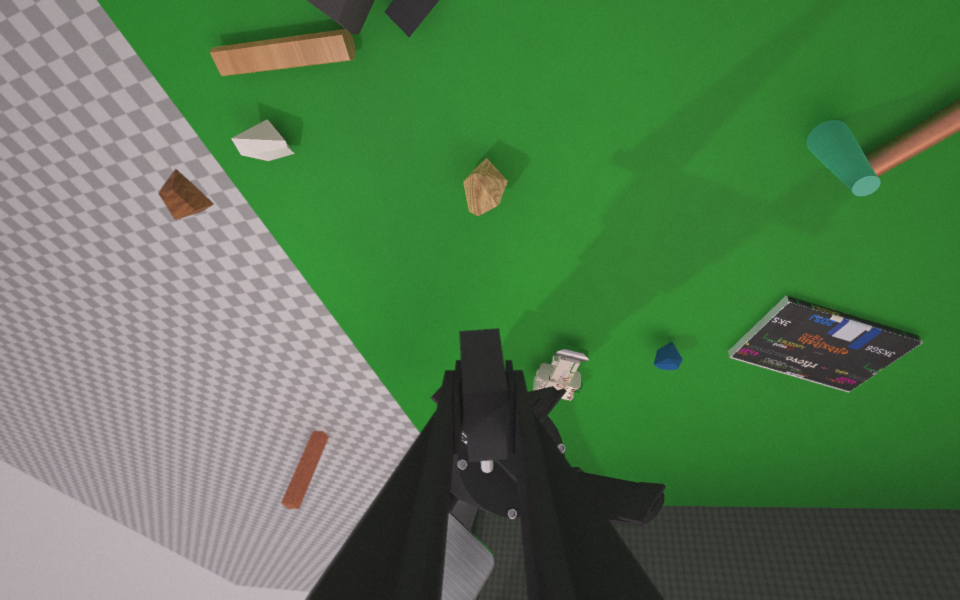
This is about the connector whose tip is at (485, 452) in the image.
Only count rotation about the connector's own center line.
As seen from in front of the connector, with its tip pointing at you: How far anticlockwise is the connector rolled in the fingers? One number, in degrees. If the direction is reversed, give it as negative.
-4.4
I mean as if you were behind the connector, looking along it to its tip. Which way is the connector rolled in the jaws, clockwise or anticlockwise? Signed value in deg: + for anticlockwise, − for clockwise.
4.4
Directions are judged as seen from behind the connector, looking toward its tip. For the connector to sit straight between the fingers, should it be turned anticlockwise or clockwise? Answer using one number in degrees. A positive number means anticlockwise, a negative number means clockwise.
-4.4
